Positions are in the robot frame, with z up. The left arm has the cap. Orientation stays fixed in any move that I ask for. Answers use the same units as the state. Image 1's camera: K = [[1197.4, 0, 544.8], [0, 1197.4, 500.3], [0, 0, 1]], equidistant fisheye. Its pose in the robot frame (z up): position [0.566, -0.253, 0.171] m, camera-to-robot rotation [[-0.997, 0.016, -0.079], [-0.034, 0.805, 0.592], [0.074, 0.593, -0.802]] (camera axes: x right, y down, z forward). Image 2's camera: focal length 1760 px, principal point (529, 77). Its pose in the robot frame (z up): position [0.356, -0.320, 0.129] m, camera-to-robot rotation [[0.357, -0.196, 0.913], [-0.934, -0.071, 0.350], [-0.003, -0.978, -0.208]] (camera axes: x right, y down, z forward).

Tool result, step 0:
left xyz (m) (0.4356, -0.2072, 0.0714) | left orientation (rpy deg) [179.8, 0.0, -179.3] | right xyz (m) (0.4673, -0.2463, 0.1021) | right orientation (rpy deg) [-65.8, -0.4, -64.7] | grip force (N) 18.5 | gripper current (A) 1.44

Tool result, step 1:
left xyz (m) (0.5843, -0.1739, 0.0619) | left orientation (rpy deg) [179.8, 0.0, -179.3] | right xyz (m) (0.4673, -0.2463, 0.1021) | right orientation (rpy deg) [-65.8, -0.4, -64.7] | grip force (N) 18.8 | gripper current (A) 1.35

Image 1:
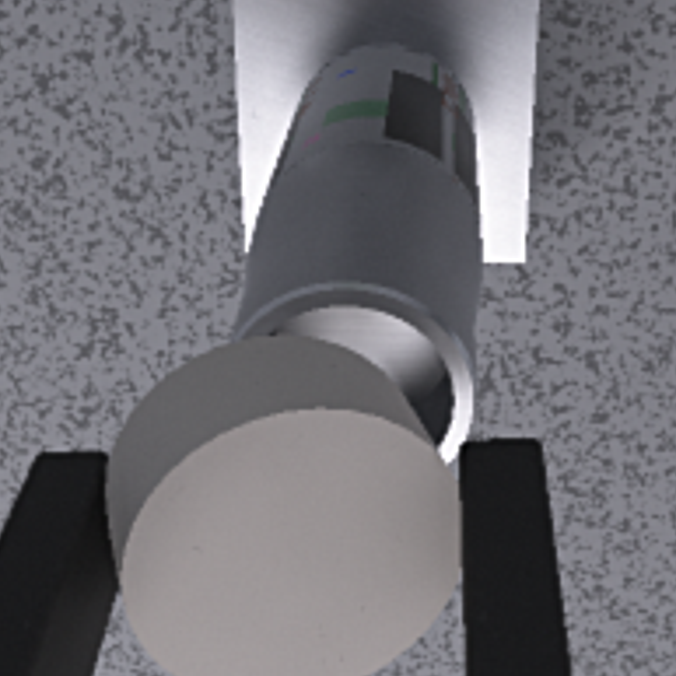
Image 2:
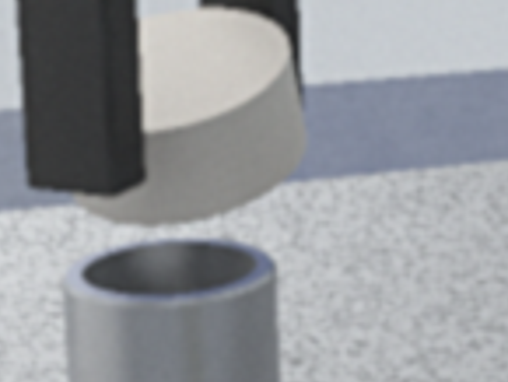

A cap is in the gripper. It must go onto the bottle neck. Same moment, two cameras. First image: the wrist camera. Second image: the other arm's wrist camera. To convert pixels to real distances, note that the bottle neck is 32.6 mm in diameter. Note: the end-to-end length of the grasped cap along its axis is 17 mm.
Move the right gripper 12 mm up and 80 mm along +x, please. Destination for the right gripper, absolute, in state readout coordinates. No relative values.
(0.5473, -0.2463, 0.1141)
